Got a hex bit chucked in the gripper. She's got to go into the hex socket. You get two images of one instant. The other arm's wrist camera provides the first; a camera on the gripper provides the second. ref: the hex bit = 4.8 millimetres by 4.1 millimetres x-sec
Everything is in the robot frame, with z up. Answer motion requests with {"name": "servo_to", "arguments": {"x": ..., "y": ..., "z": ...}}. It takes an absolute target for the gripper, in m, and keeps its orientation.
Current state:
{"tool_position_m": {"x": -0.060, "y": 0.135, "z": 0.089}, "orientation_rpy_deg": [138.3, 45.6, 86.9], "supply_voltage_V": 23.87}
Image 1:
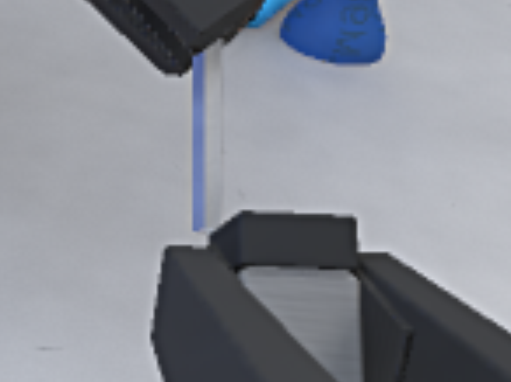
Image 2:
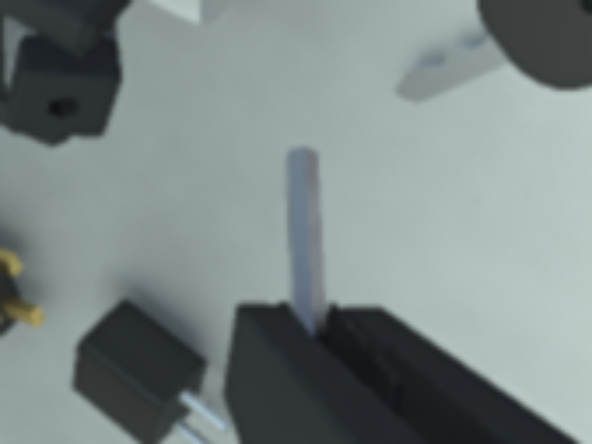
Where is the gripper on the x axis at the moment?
-0.060

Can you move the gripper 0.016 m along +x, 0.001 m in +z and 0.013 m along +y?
{"name": "servo_to", "arguments": {"x": -0.044, "y": 0.148, "z": 0.090}}
